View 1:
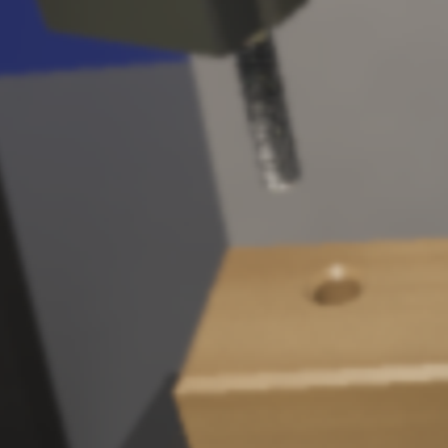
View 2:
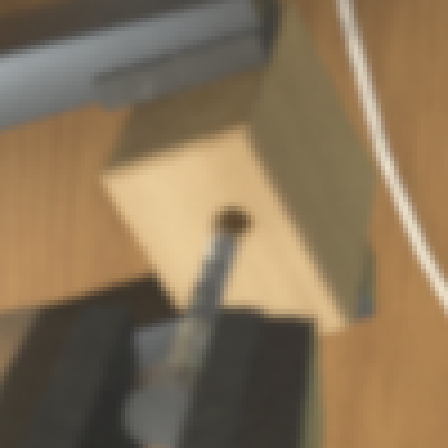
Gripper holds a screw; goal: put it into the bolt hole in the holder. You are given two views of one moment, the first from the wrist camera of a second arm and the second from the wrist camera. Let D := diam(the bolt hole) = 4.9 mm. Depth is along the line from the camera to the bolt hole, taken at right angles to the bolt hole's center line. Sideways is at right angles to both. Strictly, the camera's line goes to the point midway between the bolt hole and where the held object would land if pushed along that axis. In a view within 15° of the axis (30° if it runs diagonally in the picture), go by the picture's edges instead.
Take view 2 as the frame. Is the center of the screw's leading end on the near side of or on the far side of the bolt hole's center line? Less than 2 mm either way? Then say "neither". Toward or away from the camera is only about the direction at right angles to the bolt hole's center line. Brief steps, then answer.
View 2: leading end at [223, 246], bolt hole at [234, 225]
View 1: leading end at [281, 179], bolt hole at [336, 285]
Let g be the gap along the axis, d the offset away from view 2's camera, and s the offset to the right in view 2
s ≈ -0.5 mm
In view 2 it looks 2.9 mm out along the axis: 0.58 g + 0.81 d = 2.9
In view 1 it looks 11.5 mm out along the axis: 0.79 g - 0.5 d + 0.35 s = 11.5
Solving: g = 11.7 mm, d = -4.8 mm
Answer: Near side
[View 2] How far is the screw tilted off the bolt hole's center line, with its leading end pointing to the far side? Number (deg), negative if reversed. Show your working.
If it were straight, the screw would be seen about 36° from end-on
It's seen about 37° from end-on
Its tail end leans 37 - 36 = 1° to the far side, so its leading end points to the near side
Answer: -1
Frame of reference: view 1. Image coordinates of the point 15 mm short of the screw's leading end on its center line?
[253, 49]
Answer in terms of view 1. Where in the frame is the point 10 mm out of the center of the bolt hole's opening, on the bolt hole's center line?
[320, 207]
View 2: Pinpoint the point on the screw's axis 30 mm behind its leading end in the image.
[171, 407]
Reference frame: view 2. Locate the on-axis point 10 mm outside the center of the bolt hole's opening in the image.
[220, 268]
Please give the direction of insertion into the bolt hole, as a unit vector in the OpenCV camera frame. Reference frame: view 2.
[0.01, -0.48, 0.88]
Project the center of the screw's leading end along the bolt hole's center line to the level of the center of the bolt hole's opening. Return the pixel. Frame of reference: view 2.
[239, 196]
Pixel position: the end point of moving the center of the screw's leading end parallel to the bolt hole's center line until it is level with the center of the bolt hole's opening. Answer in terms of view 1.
[301, 270]
